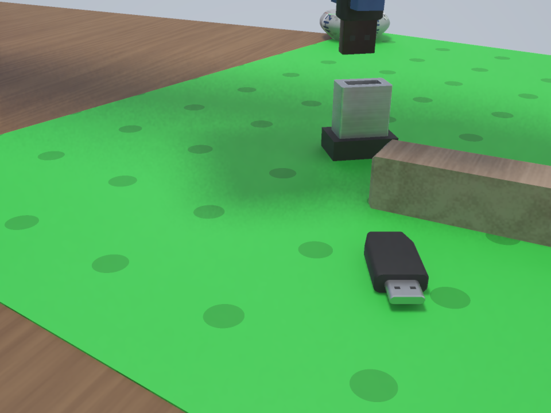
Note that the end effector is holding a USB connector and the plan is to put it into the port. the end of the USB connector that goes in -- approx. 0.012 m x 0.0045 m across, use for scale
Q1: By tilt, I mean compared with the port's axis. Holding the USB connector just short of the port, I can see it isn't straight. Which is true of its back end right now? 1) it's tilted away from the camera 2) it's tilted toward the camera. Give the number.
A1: 2
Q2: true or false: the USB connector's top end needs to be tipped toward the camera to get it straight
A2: false
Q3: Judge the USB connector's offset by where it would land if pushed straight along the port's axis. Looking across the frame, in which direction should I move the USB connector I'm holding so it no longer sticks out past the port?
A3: To the right.
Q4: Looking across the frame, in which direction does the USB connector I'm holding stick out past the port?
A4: To the left.
